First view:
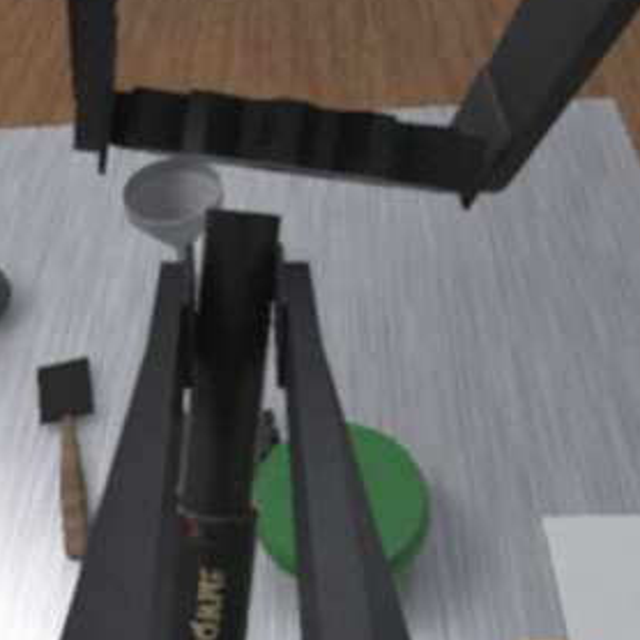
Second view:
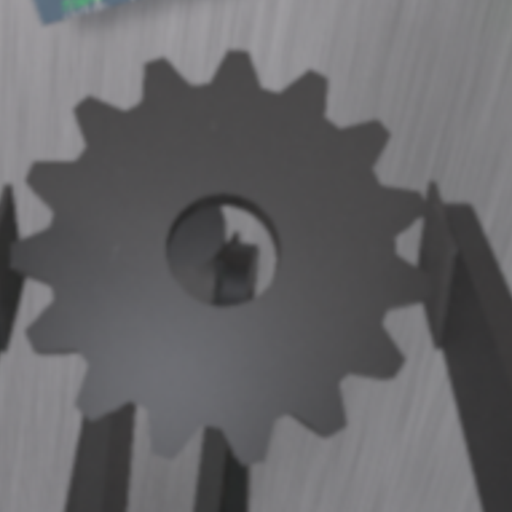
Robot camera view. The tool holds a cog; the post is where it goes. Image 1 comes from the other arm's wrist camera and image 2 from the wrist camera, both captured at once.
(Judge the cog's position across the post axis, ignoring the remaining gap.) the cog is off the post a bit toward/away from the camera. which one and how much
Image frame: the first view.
toward, 5.3 mm

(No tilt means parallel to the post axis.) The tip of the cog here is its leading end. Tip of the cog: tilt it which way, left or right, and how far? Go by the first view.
2.3° to the right

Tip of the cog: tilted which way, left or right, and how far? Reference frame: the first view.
2.3° to the left

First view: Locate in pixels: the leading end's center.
(290, 171)

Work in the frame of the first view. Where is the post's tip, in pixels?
(244, 211)

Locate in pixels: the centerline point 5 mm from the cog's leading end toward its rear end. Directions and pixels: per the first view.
(294, 140)

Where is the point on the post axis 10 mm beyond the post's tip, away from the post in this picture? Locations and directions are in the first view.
(249, 152)

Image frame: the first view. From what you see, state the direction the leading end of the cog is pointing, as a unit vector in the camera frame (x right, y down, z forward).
[-0.14, 0.98, 0.11]

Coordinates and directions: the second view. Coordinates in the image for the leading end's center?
(221, 259)

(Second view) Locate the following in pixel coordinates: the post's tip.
(185, 226)

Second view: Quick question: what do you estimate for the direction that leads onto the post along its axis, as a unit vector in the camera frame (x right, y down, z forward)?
[-0.01, 0.20, 0.98]

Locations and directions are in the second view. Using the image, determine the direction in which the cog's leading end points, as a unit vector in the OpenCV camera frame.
[-0.04, 0.18, 0.98]

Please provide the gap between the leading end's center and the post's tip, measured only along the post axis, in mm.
7.4 mm

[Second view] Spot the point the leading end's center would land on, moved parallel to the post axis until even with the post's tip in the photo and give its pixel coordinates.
(221, 267)

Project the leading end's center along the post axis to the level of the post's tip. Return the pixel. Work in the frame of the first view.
(285, 215)
